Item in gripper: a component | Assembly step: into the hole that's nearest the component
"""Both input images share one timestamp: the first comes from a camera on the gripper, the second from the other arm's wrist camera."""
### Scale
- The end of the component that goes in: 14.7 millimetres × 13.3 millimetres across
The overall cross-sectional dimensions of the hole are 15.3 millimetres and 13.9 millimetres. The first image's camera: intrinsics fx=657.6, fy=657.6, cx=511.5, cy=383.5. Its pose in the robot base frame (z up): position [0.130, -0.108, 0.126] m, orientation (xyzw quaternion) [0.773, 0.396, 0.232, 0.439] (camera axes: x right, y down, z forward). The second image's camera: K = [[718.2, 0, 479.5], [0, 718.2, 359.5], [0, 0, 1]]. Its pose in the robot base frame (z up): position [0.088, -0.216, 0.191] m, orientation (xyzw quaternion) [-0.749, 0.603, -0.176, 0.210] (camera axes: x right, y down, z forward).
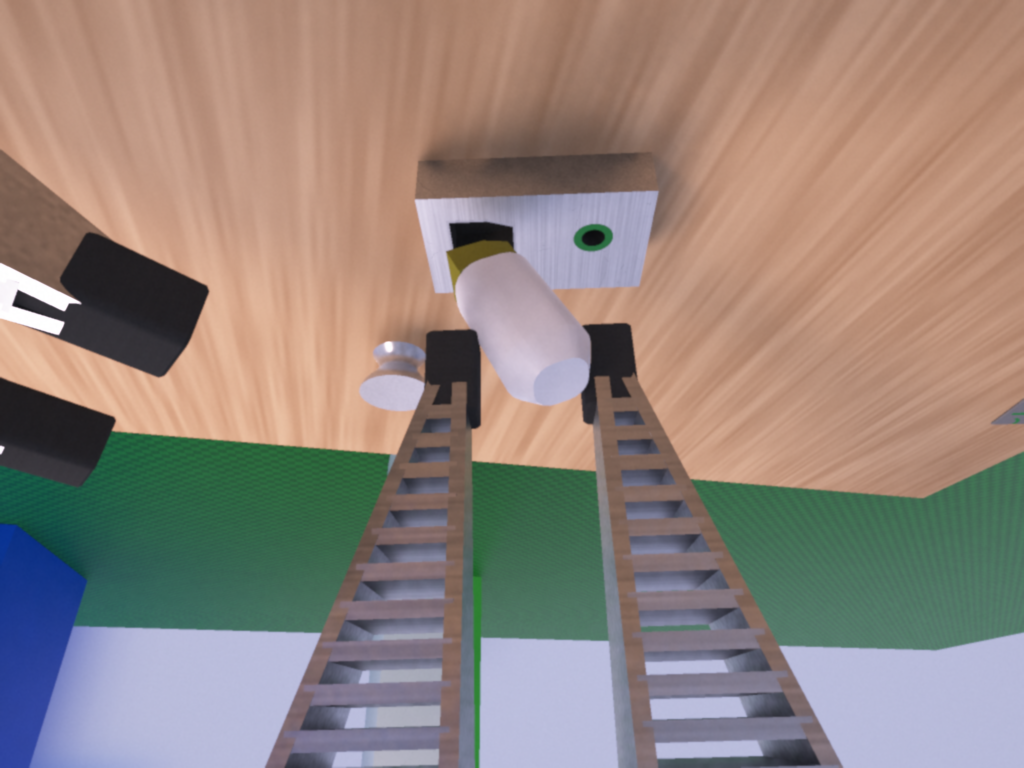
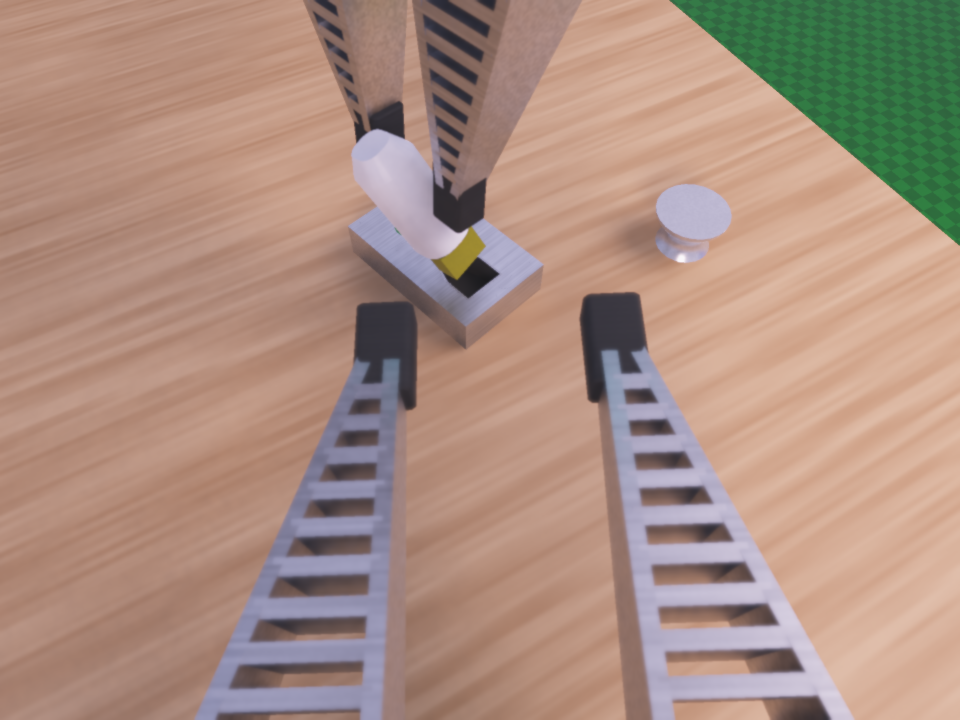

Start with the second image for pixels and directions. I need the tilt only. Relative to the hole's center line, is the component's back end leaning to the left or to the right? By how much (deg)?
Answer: Left, 28°
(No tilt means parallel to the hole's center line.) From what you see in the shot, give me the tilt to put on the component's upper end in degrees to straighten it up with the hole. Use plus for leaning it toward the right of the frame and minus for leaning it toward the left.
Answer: 28°
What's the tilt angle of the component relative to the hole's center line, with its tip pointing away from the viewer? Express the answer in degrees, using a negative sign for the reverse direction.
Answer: -4
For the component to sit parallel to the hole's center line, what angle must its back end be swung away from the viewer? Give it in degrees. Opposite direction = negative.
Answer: -4
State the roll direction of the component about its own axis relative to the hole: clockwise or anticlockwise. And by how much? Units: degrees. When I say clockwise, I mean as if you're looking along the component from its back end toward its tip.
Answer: 0°
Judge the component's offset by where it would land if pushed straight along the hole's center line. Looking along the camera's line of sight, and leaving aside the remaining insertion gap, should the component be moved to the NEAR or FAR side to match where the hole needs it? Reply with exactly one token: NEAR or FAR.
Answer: FAR
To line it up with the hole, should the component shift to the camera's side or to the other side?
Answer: the other side
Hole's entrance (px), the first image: [482, 241]
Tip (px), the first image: [480, 266]
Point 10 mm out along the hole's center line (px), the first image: [482, 272]
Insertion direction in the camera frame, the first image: [-0.01, -0.86, 0.51]
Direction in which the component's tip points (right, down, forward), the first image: [-0.37, -0.60, 0.71]
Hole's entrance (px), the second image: [467, 272]
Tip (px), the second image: [457, 255]
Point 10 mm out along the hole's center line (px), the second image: [467, 251]
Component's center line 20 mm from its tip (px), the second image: [422, 211]
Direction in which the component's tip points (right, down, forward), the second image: [0.46, 0.51, 0.72]
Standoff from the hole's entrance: 11.8 mm
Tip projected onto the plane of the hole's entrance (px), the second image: [457, 280]
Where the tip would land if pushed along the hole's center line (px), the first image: [480, 229]
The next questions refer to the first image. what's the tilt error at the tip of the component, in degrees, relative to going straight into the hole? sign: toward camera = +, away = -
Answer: -21°
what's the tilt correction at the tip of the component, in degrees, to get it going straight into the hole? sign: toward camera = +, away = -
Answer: +21°
